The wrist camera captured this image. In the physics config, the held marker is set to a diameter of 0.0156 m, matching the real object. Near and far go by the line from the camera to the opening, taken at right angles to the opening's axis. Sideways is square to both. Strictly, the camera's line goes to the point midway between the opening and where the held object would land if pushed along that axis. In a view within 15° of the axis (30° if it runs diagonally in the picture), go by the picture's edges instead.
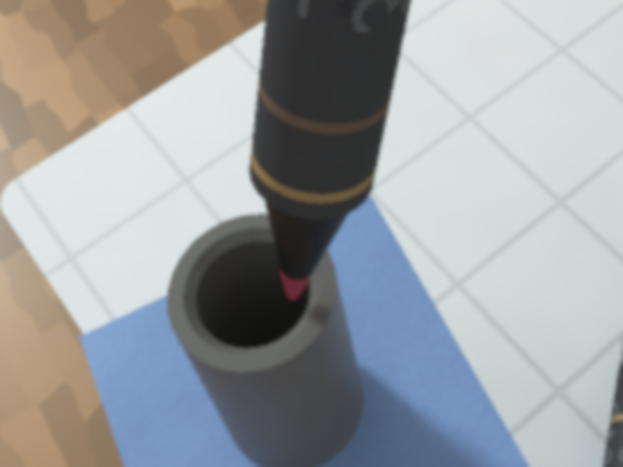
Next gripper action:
Tilt the held marker's back end 17.0° left and 8.8° toward the camera, pivoting on its bottom. Move the held marker 0.5 cm left and 0.4 cm away from the camera. Then slide it straight in.
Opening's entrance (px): [251, 288]
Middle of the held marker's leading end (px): [292, 295]
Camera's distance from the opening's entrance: 15.6 cm
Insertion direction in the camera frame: [0.07, 0.62, 0.78]
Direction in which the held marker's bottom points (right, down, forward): [-0.15, 0.78, 0.60]
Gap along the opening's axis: 0.1 cm
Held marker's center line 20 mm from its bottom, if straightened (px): [270, 223]
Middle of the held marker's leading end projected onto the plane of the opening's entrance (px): [294, 299]
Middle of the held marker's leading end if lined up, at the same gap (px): [249, 284]
